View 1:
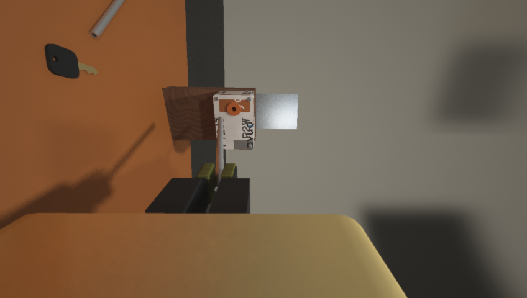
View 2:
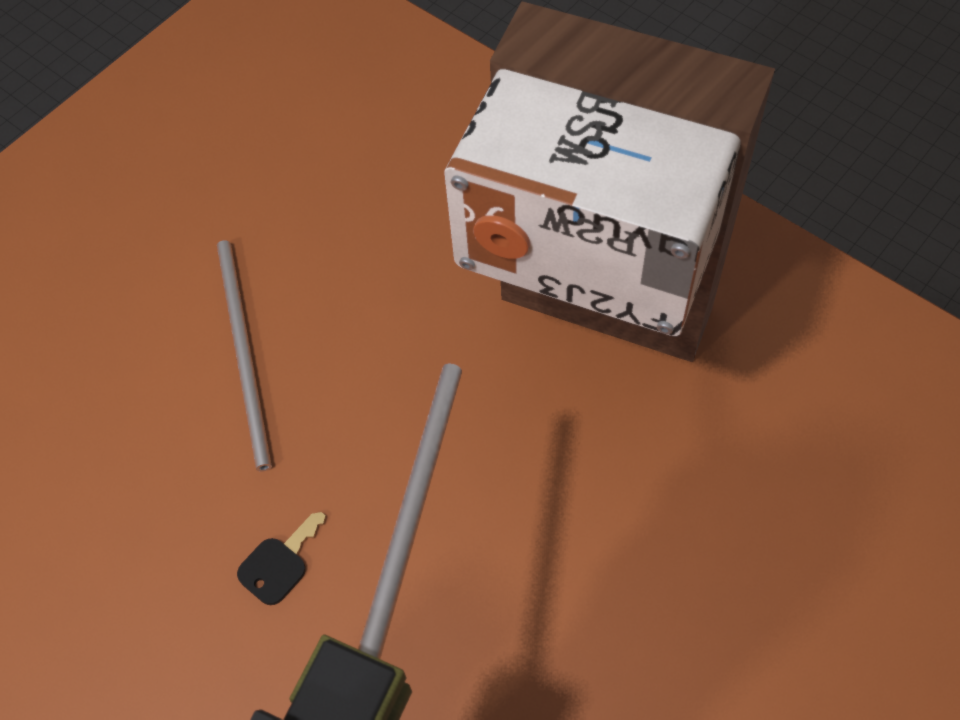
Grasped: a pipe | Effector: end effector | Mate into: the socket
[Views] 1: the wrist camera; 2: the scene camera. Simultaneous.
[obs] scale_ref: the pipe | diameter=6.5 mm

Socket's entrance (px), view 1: (233, 109)
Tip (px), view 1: (220, 118)
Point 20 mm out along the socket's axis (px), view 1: (231, 112)
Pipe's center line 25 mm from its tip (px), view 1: (220, 128)
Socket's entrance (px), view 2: (500, 240)
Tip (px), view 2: (452, 370)
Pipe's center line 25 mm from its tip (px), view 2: (433, 433)
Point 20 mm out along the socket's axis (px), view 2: (476, 288)
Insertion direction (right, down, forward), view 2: [0.38, -0.82, 0.43]
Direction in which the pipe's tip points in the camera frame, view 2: [0.21, -0.77, 0.60]
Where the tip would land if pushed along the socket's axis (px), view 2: (505, 259)
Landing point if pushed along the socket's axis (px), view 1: (226, 110)
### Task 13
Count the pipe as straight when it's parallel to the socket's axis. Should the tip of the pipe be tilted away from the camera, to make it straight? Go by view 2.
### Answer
No
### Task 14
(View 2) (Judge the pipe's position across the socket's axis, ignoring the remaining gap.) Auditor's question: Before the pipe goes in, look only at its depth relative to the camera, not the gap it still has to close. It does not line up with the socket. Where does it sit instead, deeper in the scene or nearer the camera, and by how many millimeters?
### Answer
Deeper in the scene, 9.3 mm
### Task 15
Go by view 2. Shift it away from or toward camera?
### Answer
Toward
